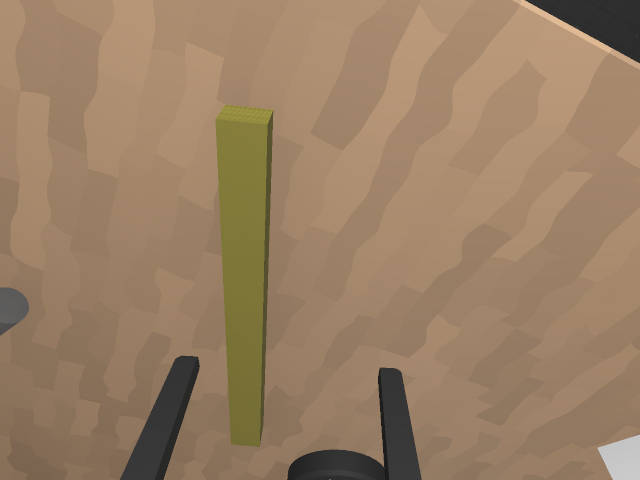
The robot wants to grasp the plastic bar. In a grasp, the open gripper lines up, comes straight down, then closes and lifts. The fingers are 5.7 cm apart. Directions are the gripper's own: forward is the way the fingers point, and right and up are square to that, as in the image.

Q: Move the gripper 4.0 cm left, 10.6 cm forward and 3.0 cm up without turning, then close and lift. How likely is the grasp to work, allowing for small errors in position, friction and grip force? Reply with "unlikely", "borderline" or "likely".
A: likely
